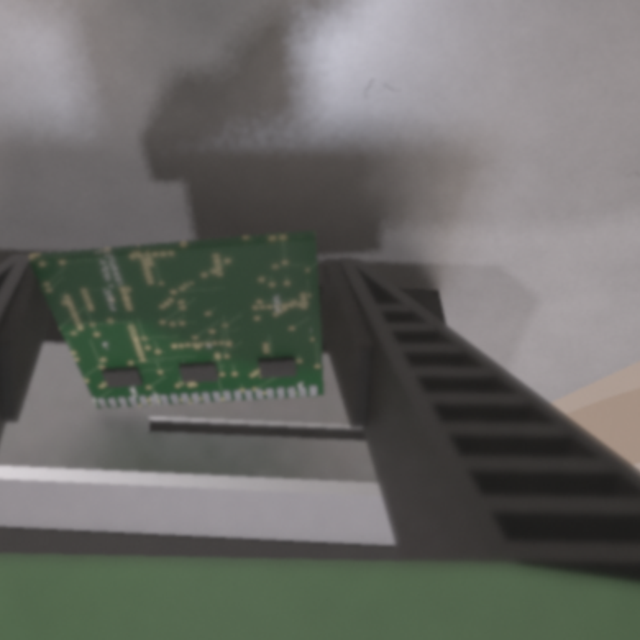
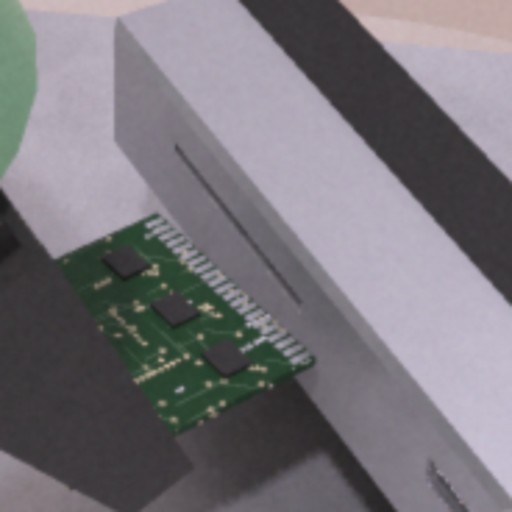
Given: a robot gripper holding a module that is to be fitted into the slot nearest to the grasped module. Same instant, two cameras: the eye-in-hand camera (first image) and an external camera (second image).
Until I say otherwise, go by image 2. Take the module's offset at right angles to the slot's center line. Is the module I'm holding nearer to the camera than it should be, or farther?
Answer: It's nearer than it should be.

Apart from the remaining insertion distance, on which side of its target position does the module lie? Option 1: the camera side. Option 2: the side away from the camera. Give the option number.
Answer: 1

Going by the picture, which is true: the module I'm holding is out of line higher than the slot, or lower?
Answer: lower

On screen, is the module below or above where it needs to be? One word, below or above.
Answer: below

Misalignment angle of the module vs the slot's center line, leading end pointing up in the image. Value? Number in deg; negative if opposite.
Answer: +4.5

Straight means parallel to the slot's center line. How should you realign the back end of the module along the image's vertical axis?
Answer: Tilt it up

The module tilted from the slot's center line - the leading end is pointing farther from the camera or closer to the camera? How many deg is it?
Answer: Farther, 7.6°

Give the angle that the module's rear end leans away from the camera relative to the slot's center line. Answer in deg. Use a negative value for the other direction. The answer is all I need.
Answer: -7.6

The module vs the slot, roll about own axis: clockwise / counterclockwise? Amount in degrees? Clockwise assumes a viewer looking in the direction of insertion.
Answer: Counterclockwise, 1.7°

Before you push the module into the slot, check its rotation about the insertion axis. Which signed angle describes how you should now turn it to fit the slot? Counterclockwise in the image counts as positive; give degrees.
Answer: -1.7°

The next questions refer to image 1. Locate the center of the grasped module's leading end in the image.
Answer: [208, 398]

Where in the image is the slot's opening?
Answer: [264, 429]

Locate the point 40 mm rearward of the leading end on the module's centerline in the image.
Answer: [177, 279]

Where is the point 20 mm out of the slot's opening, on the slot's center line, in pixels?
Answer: [272, 373]

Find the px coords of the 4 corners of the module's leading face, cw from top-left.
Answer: [99, 401], [322, 388], [323, 396], [98, 409]

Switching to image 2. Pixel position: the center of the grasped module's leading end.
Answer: [234, 285]

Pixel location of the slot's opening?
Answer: [233, 223]

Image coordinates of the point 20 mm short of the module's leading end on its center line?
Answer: [138, 331]

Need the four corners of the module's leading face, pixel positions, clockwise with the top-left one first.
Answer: [159, 212], [315, 356], [315, 363], [158, 219]

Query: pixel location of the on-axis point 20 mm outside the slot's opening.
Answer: [130, 261]

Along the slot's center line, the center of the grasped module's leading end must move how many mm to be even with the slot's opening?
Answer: 6 mm

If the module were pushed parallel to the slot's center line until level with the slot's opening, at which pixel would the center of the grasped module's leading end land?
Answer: [264, 274]

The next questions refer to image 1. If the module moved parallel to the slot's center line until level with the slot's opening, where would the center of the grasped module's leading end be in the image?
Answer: [208, 414]

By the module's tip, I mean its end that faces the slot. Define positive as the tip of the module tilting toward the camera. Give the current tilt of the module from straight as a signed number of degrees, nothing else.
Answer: -3.6
